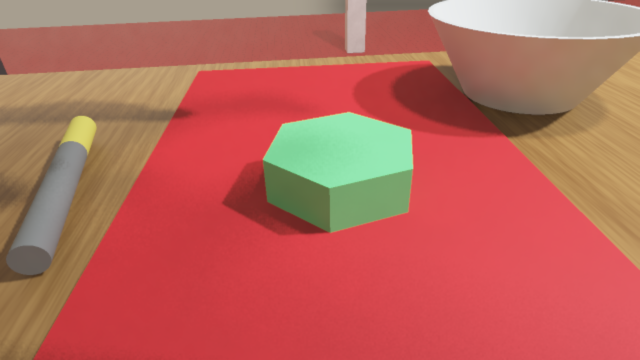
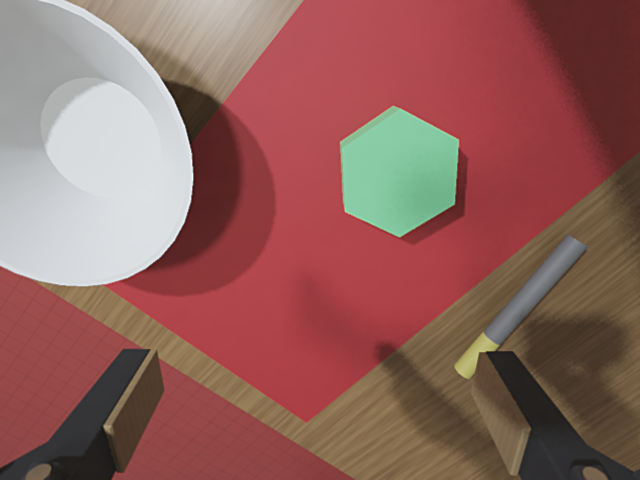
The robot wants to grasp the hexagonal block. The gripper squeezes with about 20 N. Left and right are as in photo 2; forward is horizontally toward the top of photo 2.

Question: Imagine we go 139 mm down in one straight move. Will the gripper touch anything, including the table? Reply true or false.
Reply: false
